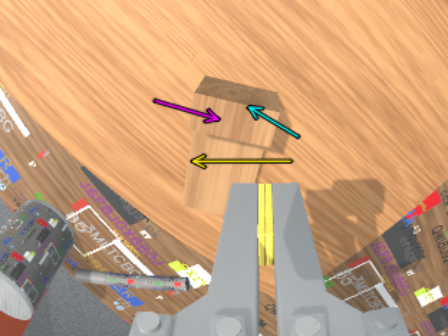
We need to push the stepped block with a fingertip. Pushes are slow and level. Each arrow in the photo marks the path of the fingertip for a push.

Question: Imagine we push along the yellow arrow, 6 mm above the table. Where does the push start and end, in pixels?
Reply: From (290, 161) to (193, 161)

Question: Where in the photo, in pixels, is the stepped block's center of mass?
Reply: (229, 137)

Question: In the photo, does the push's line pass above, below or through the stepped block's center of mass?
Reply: Below it

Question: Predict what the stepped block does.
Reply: It slides, and turns clockwise by about 50° (seen from above).
